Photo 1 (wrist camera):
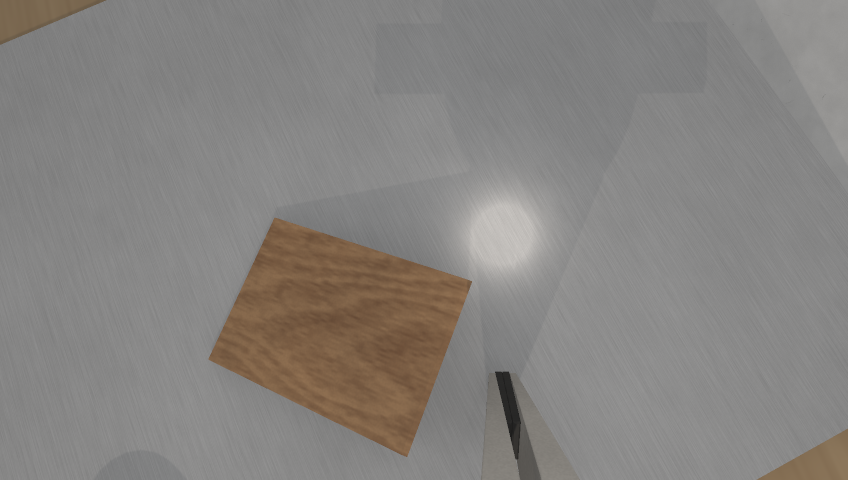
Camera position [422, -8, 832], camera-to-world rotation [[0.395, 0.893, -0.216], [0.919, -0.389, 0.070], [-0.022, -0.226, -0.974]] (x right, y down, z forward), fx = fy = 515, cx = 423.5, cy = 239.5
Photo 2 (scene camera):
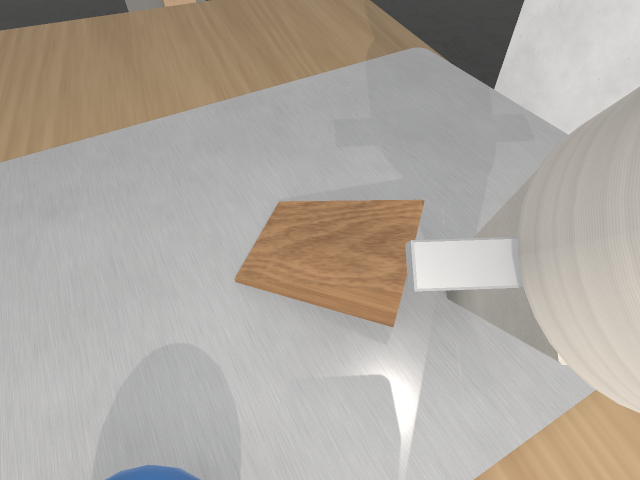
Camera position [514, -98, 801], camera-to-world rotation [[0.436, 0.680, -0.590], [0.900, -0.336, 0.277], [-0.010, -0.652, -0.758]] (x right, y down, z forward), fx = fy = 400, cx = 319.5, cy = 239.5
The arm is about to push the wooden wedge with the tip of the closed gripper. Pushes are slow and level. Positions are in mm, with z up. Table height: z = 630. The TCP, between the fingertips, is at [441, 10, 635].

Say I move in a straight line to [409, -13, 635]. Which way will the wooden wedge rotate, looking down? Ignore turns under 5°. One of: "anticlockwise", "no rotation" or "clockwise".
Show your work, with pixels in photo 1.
The push goes from [500, 387] to [410, 333].
In photo 1, it goes mostly left.
The center of mass is at [363, 334].
The push's line passes above the center of mass.
Pushing left, above the center of mass, turns it counterclockwise.
Answer: anticlockwise

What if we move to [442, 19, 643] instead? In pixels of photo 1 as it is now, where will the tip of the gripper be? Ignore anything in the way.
[528, 382]

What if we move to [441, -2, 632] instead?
[470, 399]
